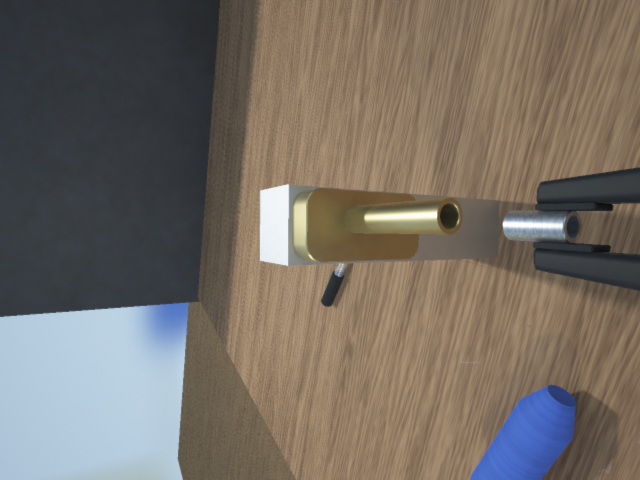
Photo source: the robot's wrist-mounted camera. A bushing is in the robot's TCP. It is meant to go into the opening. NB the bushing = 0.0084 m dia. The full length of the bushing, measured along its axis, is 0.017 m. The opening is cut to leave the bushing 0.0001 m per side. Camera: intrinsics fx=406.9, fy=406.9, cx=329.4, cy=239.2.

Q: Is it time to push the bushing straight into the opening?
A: Not yet. Move the bushing 3.3 mm up in the image and 0.7 mm away from the camera. Then push it straight in.
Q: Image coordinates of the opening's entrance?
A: (450, 216)
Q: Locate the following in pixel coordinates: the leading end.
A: (512, 225)
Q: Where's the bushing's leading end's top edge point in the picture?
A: (512, 210)
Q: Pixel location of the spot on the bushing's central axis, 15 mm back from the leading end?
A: (565, 226)
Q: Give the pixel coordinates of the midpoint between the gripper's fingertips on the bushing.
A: (542, 226)
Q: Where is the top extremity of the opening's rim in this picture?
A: (450, 203)
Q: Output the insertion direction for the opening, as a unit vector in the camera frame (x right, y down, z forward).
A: [-0.51, -0.02, 0.86]
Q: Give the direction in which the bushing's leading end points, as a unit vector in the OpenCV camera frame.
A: [-0.51, -0.06, 0.86]
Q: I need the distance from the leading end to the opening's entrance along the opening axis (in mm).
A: 23.7 mm
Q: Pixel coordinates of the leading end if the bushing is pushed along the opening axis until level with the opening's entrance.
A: (448, 225)
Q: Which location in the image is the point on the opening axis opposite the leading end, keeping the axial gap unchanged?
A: (514, 213)
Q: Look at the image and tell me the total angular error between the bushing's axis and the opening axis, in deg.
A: 2°
